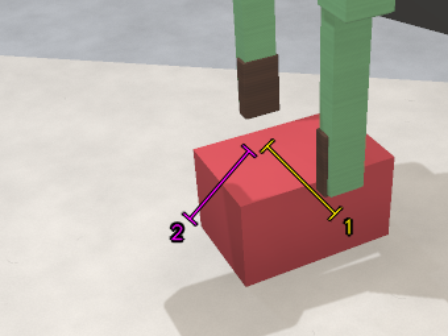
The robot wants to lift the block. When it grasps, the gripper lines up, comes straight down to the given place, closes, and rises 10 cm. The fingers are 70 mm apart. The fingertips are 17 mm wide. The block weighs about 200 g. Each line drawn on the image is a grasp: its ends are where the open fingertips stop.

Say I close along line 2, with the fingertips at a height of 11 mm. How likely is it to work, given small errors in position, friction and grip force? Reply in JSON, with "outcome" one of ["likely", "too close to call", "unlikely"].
{"outcome": "unlikely"}
